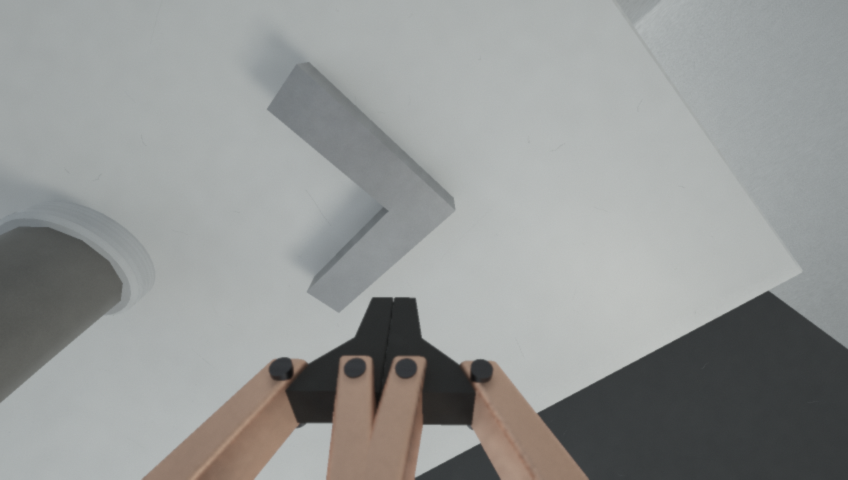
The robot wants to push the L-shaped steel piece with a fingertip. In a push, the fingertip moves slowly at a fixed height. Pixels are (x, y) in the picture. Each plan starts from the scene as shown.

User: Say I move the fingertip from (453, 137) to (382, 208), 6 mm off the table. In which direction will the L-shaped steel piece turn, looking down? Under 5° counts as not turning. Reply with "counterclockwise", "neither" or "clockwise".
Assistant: clockwise

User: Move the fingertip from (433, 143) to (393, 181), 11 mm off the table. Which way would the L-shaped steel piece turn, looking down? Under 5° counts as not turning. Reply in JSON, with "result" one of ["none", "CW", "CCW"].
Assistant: {"result": "none"}

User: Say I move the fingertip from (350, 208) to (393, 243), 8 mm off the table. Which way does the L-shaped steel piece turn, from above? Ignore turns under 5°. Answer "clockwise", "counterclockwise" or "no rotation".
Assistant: counterclockwise

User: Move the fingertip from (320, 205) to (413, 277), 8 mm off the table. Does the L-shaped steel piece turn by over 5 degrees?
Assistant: Yes.

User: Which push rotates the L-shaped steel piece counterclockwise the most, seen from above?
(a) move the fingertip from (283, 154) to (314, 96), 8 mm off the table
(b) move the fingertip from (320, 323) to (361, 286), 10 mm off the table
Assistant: (b)

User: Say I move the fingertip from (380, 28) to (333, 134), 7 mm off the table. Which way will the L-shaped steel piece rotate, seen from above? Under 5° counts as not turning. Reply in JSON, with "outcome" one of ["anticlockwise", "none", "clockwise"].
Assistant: {"outcome": "anticlockwise"}

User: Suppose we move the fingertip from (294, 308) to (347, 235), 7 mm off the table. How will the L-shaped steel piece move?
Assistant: It slides along with almost no turn.

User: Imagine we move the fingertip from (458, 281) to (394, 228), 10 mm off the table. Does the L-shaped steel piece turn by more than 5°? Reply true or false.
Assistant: false

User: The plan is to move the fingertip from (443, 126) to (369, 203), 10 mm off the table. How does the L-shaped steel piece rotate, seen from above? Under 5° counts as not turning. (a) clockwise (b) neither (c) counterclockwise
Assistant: b
